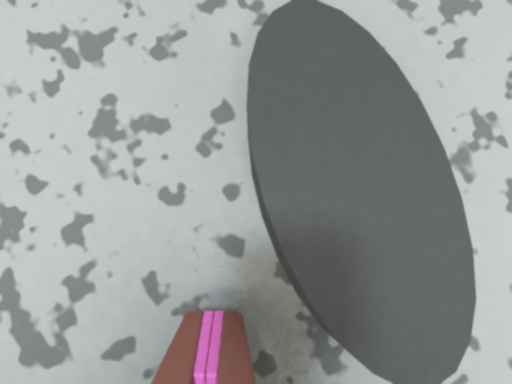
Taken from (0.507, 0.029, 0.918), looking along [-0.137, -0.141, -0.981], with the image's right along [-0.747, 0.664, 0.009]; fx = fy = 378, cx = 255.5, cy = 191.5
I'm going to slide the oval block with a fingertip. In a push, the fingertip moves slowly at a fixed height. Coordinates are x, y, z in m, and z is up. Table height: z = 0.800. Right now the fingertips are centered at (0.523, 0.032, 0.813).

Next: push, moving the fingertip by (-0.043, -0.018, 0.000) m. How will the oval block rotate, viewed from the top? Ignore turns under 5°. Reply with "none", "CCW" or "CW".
CW

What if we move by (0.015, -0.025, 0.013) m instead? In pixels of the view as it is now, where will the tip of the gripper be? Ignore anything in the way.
(88, 283)

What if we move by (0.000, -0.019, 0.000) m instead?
(168, 260)

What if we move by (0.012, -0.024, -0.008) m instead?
(129, 277)

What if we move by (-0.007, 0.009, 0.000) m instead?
(256, 323)

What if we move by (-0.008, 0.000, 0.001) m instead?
(236, 295)

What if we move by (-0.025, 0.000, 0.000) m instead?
(283, 253)
